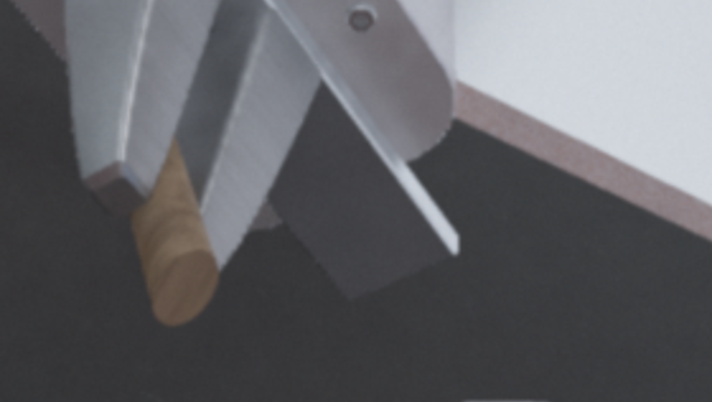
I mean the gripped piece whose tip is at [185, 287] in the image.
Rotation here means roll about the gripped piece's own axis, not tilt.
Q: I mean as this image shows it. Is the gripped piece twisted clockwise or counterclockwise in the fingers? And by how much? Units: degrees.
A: counterclockwise, 25 degrees

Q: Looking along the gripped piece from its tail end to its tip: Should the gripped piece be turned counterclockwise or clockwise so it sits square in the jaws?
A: counterclockwise

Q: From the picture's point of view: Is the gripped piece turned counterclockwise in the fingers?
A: yes

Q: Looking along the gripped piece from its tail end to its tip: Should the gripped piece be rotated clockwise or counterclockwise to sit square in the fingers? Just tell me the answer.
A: counterclockwise
